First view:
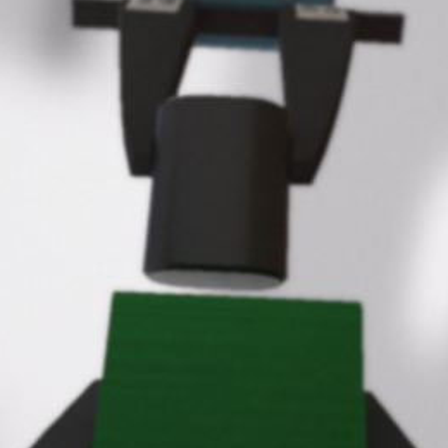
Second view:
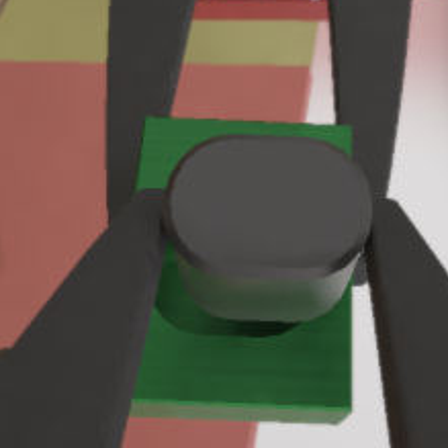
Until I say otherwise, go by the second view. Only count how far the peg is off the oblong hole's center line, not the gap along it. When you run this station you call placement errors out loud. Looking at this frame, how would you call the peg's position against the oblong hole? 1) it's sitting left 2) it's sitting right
2
